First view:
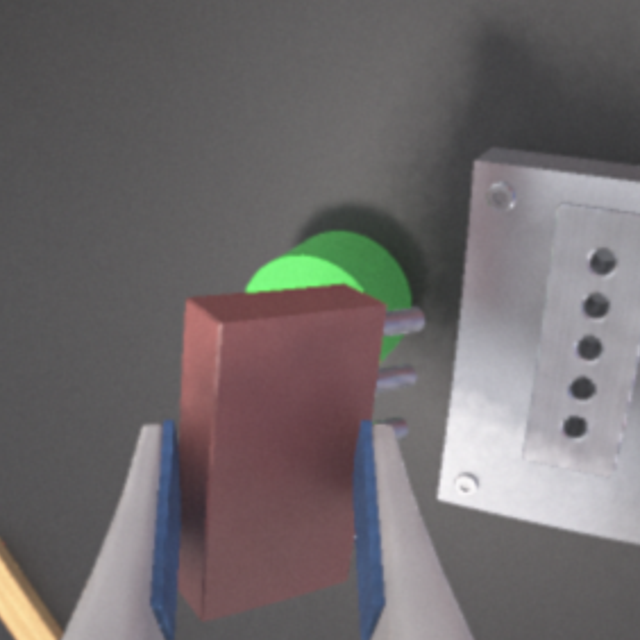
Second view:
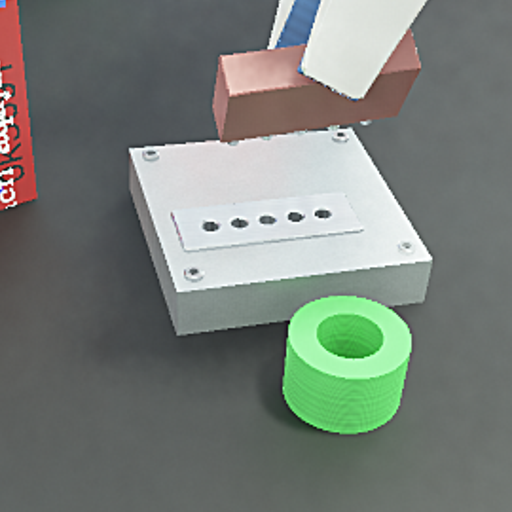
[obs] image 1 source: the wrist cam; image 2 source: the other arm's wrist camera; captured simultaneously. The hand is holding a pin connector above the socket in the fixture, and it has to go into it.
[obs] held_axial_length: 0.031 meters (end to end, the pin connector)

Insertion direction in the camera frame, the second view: [-0.06, 0.72, 0.69]
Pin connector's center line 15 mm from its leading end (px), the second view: [309, 99]

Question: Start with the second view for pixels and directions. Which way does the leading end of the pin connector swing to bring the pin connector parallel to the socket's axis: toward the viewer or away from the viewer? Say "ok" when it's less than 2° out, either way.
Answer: Toward

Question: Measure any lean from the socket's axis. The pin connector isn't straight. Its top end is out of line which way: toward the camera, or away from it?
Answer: toward
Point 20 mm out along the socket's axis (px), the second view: [272, 155]
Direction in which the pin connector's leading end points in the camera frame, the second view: [-0.12, 0.23, 0.97]
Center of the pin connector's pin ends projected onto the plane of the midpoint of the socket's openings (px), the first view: [474, 325]

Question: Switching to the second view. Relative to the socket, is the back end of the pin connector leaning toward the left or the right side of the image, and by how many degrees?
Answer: Toward the right side, 5 degrees
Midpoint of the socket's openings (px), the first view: [589, 349]
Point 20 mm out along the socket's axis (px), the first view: [573, 399]
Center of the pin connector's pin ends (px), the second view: [299, 129]

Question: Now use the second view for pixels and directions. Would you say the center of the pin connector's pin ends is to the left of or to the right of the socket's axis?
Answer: Right

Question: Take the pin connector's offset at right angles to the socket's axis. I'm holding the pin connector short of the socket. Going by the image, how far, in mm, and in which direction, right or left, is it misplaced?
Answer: 6.2 mm, right
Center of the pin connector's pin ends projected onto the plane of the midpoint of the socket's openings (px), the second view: [286, 266]

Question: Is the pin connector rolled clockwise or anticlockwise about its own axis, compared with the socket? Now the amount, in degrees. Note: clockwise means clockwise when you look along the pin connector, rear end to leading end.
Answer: 0°

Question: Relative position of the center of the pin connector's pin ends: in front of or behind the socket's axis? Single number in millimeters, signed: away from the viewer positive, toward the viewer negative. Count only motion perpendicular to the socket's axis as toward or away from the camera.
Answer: -20.4

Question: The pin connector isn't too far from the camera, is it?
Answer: No, it isn't.
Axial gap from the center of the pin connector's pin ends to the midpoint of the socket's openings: 40.6 mm
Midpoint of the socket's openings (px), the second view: [267, 218]
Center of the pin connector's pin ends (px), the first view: [400, 427]
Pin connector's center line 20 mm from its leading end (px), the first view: [275, 454]
